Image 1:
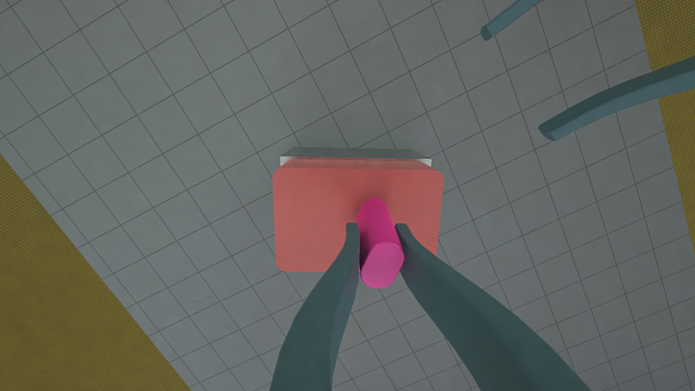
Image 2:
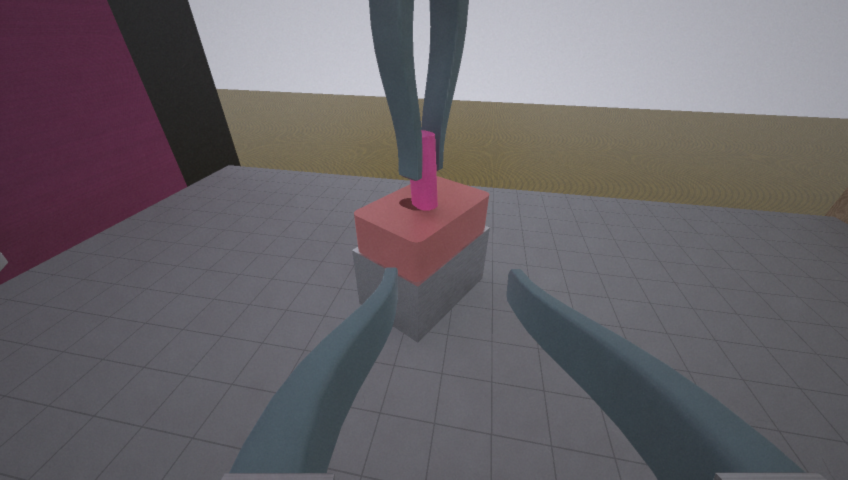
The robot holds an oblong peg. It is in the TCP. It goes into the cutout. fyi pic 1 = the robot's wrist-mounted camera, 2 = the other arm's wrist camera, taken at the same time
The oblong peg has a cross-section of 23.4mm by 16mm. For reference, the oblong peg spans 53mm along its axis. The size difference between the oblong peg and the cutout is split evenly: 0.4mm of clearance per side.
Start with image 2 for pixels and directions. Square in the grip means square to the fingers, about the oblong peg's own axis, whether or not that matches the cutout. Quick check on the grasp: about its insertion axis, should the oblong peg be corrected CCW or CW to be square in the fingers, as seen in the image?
CCW
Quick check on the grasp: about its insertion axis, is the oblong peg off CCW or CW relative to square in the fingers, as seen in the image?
CW
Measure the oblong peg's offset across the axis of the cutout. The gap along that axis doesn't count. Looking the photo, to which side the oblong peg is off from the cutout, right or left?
Right
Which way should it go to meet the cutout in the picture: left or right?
Left
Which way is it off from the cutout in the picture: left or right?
Right
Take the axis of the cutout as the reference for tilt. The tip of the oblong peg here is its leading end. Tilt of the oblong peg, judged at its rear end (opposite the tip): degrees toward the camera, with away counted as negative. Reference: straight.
-3°
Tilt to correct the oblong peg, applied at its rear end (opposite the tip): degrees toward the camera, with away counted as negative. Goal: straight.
3°
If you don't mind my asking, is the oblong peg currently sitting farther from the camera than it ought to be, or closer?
closer
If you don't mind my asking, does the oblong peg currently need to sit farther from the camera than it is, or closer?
farther
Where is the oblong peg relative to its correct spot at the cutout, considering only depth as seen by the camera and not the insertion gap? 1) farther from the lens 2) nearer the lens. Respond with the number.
2
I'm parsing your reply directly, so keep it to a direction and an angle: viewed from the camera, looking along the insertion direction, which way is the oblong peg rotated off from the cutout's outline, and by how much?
clockwise 21°
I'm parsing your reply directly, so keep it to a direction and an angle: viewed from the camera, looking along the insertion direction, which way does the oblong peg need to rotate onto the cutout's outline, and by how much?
counterclockwise 21°
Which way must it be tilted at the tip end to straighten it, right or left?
left
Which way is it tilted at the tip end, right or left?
right
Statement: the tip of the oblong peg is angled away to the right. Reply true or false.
true
